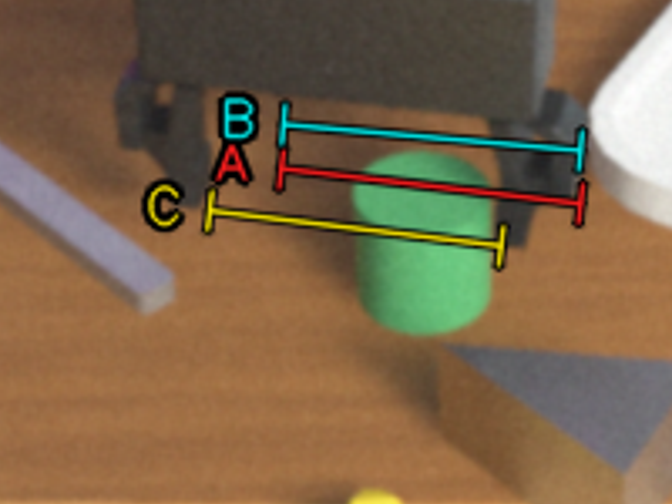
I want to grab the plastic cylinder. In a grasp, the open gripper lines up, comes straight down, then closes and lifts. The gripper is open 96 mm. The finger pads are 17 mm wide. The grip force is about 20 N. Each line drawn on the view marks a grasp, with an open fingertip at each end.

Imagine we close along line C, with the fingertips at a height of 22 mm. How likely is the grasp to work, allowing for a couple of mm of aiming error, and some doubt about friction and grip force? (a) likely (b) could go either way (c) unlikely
a
